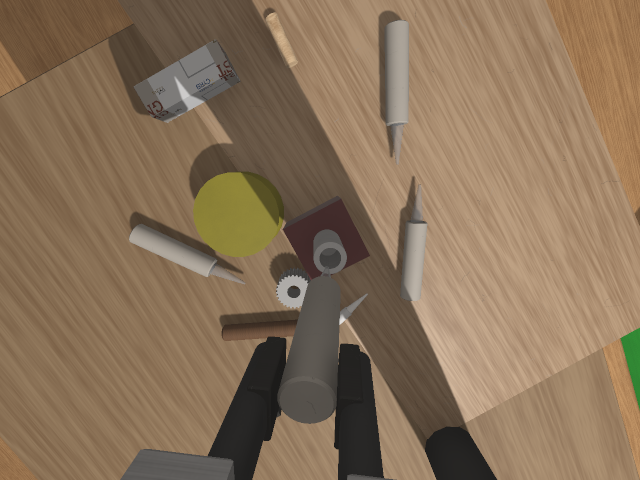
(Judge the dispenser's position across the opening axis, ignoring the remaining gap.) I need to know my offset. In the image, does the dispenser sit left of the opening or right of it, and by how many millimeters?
Left of it, 3.3 mm
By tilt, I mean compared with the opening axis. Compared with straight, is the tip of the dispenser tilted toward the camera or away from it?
The tip is tilted 4.2° toward the camera.
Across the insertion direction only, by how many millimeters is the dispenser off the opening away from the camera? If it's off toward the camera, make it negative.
+5.4 mm
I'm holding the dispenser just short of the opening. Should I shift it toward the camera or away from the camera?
I should shift it toward the camera.
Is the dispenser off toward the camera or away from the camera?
away from the camera
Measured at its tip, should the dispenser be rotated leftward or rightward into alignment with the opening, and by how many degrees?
Leftward, 7.1°
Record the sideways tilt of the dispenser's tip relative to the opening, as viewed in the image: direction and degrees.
Right, 7.1°
